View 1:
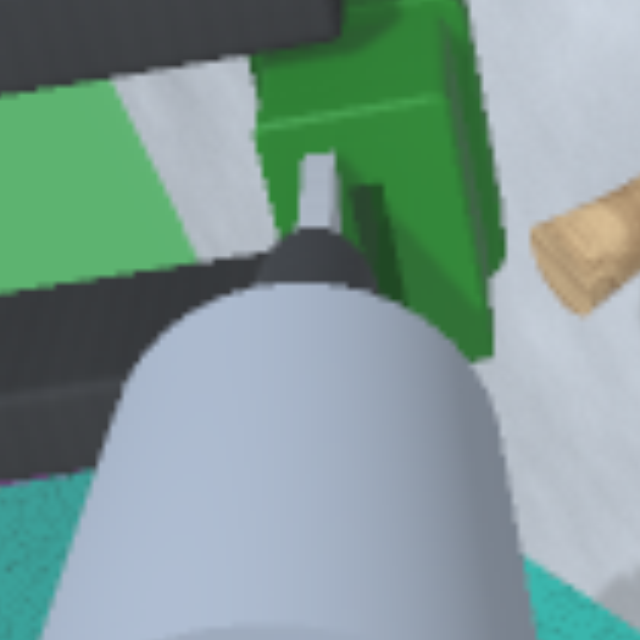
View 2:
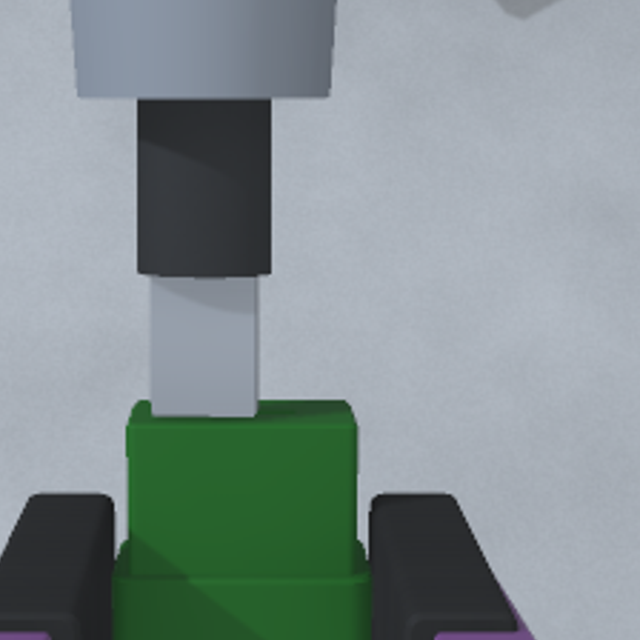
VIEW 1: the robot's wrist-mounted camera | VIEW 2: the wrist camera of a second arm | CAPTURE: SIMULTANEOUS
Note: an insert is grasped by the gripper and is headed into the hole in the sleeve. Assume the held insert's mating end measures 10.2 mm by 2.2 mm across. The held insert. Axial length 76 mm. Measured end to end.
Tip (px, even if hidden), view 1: [325, 214]
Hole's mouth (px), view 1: [378, 248]
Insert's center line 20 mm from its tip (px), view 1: [314, 365]
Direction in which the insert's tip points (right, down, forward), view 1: [0.00, -0.54, 0.84]
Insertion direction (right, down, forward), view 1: [0.00, -0.54, 0.84]
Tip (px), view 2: [204, 414]
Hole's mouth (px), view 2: [242, 411]
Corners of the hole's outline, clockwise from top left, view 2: [189, 409], [295, 409], [295, 414], [188, 414]
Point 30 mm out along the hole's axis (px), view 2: [242, 103]
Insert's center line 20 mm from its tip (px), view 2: [204, 206]
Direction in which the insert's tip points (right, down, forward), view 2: [0.00, 0.99, 0.14]
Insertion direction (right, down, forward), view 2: [0.00, 0.99, 0.14]
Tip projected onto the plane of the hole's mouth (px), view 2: [204, 417]
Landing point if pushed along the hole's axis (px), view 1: [325, 212]
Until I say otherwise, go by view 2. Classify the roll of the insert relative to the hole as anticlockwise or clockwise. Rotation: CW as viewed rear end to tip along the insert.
Clockwise
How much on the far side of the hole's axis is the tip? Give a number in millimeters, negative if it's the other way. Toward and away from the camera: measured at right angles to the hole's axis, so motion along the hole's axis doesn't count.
-3.1
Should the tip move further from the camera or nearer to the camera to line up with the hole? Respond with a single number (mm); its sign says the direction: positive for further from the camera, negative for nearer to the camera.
3.1
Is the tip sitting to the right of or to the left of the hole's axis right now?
Left
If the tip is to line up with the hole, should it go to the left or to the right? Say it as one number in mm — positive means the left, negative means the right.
-3.6
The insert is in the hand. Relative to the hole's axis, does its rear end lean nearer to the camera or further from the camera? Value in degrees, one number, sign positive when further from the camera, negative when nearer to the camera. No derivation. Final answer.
0
